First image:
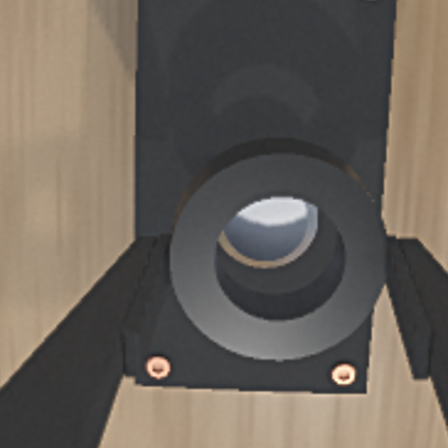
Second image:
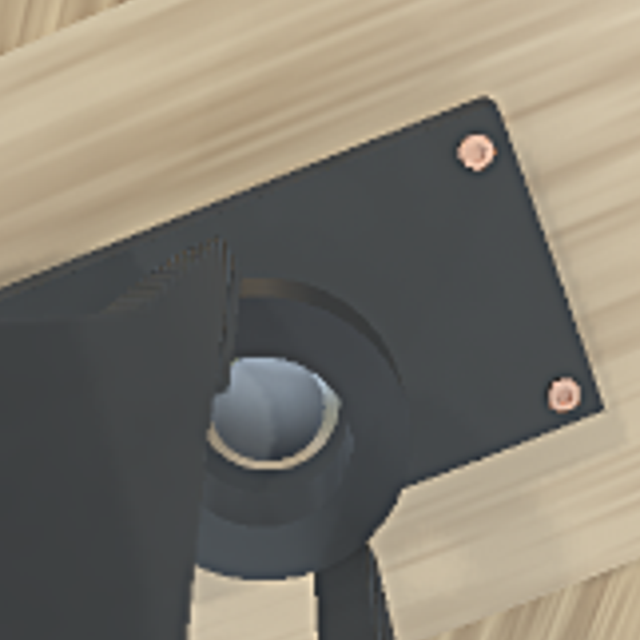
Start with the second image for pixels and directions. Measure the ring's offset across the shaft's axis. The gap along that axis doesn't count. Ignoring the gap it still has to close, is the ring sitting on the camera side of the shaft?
Yes

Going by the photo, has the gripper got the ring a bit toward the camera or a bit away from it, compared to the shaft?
A bit toward the camera, 1.8 mm.

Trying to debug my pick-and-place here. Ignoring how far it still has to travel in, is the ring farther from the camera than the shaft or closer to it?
Closer
